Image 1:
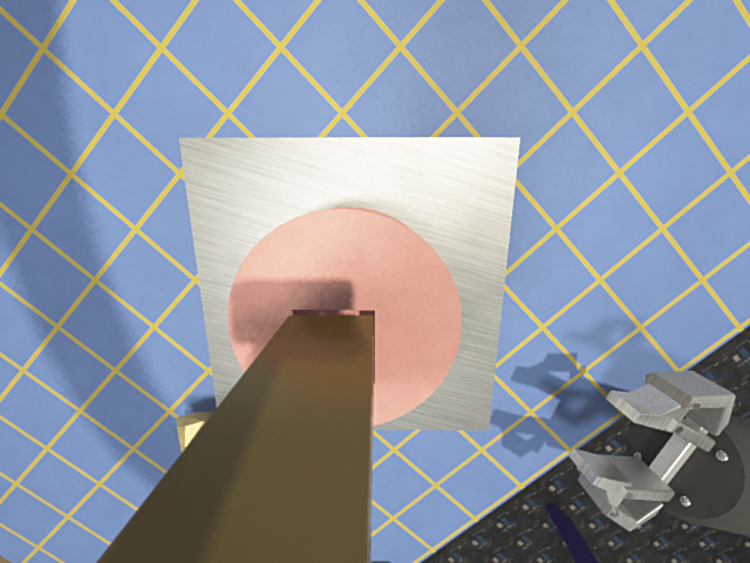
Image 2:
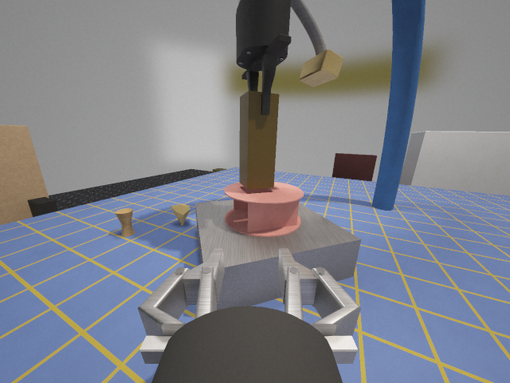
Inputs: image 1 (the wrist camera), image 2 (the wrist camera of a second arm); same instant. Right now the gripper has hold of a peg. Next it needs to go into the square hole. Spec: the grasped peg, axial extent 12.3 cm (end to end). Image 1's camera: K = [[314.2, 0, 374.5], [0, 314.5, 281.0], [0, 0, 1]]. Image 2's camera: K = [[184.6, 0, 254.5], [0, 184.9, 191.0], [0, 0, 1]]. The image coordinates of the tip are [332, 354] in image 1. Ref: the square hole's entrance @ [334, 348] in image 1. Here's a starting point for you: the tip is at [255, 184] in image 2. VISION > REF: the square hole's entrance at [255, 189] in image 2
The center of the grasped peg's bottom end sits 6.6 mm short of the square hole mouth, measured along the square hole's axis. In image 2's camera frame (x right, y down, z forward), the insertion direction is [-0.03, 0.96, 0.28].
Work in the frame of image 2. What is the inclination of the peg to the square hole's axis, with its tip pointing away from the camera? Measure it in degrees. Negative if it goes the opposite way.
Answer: 0
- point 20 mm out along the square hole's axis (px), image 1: [329, 367]
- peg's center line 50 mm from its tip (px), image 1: [312, 422]
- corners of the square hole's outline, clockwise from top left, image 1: [291, 309], [375, 310], [374, 384], [296, 383]
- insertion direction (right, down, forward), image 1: [0.01, -0.24, 0.97]
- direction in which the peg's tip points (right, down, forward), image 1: [0.01, -0.24, 0.97]
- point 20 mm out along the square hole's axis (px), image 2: [256, 176]
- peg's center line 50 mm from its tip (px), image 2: [256, 151]
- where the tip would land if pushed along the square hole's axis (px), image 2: [255, 189]
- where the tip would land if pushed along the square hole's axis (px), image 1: [334, 348]

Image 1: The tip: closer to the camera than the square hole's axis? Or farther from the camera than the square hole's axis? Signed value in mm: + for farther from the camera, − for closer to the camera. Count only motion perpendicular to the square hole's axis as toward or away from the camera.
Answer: 0.1
